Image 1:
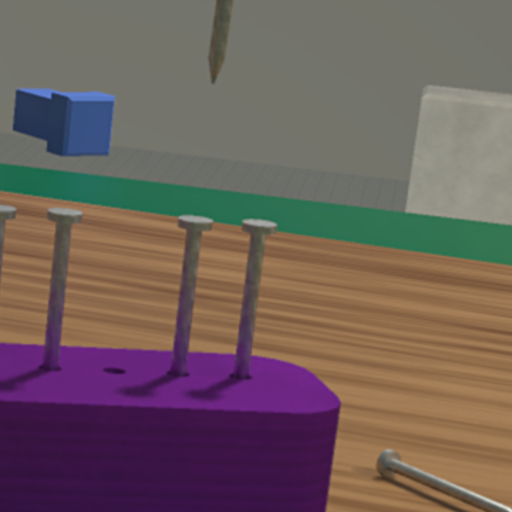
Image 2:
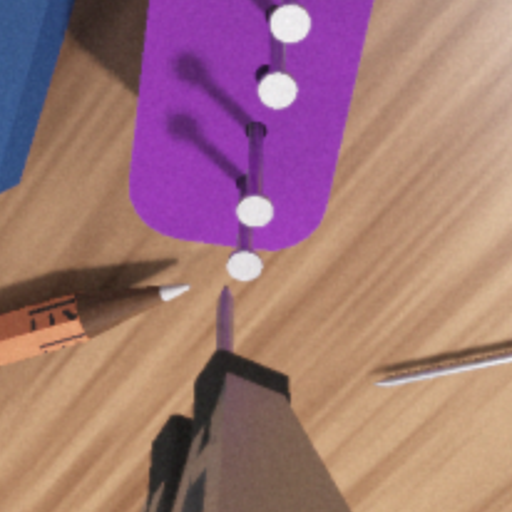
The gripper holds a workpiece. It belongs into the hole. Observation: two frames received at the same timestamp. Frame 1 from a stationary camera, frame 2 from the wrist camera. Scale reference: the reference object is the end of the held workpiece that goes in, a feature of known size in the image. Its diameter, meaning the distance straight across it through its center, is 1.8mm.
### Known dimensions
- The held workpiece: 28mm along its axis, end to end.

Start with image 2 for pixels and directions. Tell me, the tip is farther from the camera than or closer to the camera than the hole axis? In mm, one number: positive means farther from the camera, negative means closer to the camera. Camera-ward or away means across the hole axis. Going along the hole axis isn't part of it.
6.7
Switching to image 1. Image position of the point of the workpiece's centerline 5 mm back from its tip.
(219, 39)
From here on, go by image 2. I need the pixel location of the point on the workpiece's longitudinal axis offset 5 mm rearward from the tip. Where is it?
(225, 315)
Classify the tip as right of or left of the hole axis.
Left
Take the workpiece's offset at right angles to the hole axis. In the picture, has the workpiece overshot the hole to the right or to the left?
It has overshot to the left.
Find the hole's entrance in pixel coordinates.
(266, 75)
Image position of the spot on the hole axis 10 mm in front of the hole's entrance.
(266, 115)
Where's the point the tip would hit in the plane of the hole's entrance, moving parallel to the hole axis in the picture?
(232, 123)
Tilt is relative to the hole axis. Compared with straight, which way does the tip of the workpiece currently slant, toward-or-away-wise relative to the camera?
Toward the camera
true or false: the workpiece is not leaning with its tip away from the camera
true
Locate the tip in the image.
(226, 285)
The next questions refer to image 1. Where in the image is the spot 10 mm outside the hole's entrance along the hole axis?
(123, 288)
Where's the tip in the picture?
(212, 83)
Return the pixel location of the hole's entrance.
(114, 370)
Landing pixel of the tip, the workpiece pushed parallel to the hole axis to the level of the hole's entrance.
(178, 380)
